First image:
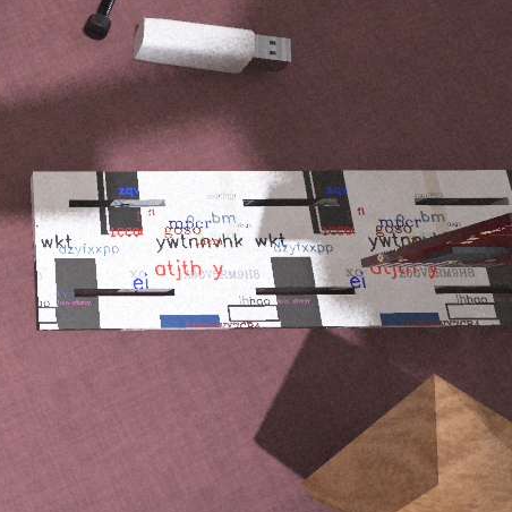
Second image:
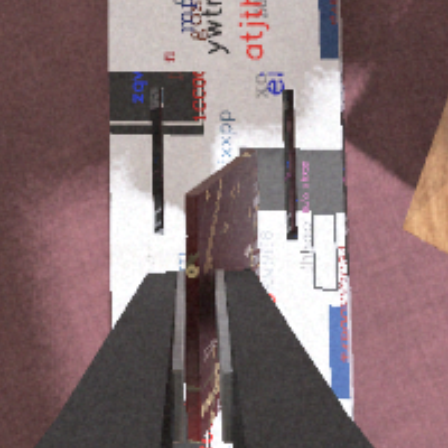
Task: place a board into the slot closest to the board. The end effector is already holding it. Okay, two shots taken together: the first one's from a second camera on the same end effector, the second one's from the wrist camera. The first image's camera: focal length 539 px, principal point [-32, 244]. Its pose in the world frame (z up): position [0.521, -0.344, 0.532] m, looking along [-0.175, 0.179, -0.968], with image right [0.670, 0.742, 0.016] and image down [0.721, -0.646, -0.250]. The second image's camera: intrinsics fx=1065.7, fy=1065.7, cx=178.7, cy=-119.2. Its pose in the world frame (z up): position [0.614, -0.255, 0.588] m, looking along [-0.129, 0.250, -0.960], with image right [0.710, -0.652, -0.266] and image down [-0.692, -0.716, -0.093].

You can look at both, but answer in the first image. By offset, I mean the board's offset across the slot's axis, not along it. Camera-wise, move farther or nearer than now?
Farther
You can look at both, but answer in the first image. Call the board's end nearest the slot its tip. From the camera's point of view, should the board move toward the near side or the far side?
Toward the far side.
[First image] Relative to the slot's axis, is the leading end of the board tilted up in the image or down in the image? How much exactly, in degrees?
0.0 degrees
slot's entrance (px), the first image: [305, 290]
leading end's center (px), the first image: [429, 263]
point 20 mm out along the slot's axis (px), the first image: [358, 276]
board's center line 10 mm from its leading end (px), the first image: [477, 251]
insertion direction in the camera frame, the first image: [-0.02, 0.25, 0.97]
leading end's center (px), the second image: [254, 244]
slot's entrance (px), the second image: [289, 164]
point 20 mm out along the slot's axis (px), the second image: [269, 183]
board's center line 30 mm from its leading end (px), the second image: [203, 304]
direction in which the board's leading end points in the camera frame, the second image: [0.27, 0.09, 0.96]
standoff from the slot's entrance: 44 mm
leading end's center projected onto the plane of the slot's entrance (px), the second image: [301, 188]
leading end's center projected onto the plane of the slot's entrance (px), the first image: [291, 298]
